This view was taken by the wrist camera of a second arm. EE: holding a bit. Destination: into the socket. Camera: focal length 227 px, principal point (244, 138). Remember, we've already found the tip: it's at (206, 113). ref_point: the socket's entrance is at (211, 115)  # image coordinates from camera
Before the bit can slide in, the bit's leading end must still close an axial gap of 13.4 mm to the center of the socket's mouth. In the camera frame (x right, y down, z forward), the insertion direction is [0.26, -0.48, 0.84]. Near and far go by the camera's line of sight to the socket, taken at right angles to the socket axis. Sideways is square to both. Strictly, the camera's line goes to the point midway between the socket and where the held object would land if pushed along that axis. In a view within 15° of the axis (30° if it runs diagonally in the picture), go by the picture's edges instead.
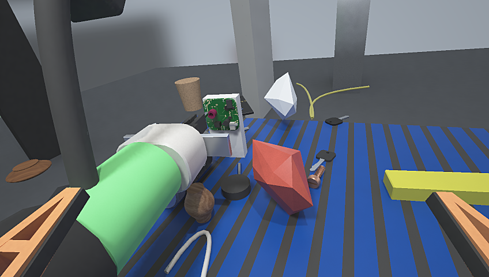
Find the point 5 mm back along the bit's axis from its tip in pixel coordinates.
(205, 115)
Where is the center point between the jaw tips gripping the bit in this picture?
(200, 120)
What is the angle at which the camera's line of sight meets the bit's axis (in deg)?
30.8
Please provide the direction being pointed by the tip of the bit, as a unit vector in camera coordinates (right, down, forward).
[0.22, -0.46, 0.86]
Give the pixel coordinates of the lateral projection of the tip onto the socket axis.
(207, 119)
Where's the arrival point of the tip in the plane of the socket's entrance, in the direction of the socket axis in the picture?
(210, 109)
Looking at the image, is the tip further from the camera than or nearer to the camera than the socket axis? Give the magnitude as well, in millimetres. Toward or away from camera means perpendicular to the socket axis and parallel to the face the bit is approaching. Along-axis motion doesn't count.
5.1 mm nearer
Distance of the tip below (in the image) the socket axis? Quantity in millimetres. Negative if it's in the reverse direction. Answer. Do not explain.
-5.2
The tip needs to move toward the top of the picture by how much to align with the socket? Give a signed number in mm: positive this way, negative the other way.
-5.2
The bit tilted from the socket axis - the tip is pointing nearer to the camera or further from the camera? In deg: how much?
Unclear from this view: somewhere between 36.0° nearer and 35.0° further. I'd look again from closer, or from another side.
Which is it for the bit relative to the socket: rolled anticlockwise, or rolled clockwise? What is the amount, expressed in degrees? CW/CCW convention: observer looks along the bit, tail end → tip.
Can't tell exactly from this view: probably between 30.0° clockwise and 33.0° anticlockwise. I'd look again from closer, or from another side.
